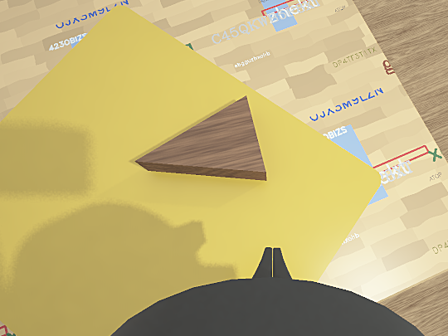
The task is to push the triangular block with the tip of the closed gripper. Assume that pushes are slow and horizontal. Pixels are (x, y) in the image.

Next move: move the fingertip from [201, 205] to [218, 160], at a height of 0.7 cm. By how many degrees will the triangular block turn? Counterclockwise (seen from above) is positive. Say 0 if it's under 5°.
0
